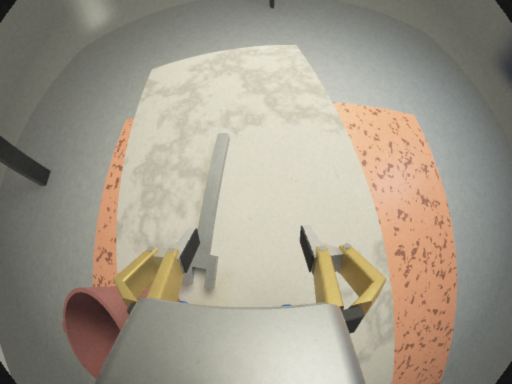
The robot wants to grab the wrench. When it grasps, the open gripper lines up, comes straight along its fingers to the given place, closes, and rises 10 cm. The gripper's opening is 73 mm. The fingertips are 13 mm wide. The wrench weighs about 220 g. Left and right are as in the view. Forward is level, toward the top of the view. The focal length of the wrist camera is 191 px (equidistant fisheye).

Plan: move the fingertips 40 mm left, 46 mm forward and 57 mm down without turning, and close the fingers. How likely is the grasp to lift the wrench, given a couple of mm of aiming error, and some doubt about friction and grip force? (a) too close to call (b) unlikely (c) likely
c
